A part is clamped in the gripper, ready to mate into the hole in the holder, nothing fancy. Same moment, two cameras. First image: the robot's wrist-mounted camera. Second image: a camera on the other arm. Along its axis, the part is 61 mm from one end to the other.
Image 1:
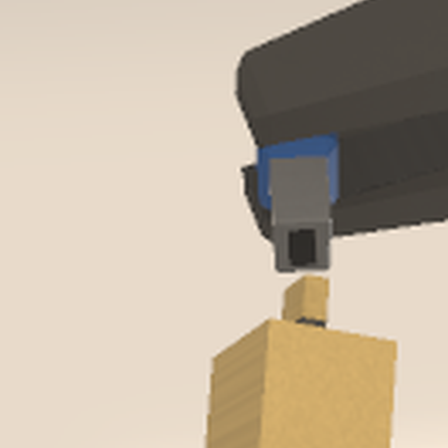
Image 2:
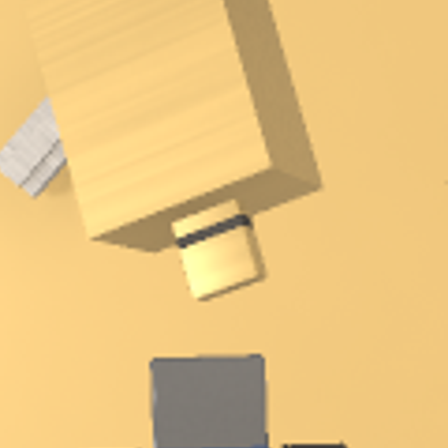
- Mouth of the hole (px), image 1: [302, 247]
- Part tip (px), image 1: [306, 284]
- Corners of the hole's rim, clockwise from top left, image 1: [288, 230], [316, 228], [316, 264], [289, 266]
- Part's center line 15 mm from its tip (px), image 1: [297, 406]
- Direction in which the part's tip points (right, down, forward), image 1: [0.07, -0.99, 0.14]
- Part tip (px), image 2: [230, 289]
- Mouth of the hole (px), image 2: [207, 356]
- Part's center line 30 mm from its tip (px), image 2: [151, 12]
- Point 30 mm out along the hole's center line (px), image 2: [196, 58]
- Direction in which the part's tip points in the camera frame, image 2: [0.28, 0.96, -0.11]
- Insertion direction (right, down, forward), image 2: [0.04, 1.00, 0.02]
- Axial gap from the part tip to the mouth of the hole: 6.7 mm
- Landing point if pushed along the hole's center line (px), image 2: [233, 355]
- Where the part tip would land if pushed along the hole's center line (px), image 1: [303, 236]
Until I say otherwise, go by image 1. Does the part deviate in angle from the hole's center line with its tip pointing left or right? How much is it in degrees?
Right, 8 deg
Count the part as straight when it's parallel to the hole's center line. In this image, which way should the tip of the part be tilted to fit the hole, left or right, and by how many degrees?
Left, 8 degrees
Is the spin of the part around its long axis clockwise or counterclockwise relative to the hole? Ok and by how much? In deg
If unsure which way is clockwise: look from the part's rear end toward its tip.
Clockwise, 22 deg
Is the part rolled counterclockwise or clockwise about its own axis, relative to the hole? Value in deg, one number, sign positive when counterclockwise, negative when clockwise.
-22
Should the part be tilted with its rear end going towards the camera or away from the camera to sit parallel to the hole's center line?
Towards
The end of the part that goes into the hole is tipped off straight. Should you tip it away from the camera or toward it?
away
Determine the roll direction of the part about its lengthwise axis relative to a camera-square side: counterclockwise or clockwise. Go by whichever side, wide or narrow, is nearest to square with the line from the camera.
Clockwise
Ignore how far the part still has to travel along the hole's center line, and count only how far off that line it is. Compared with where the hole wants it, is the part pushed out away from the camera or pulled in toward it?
Pulled in
